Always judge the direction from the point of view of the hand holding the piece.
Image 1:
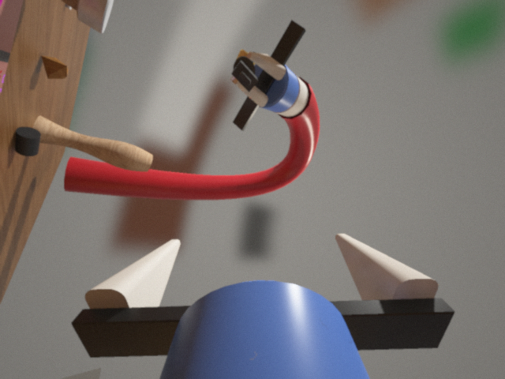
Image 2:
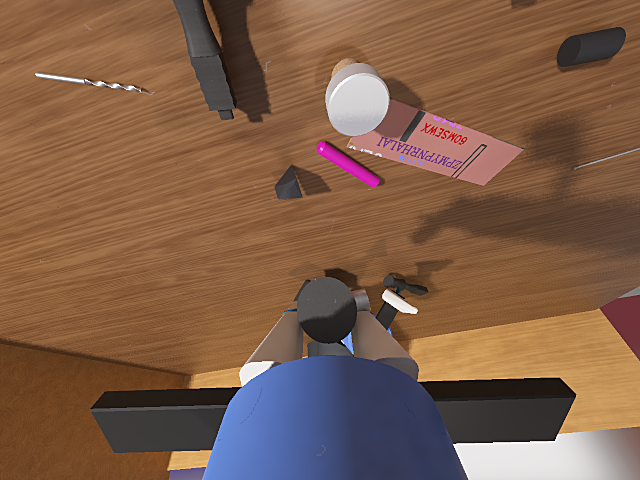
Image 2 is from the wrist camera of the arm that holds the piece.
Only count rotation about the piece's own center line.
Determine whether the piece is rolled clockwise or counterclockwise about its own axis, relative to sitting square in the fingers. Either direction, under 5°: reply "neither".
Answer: counterclockwise
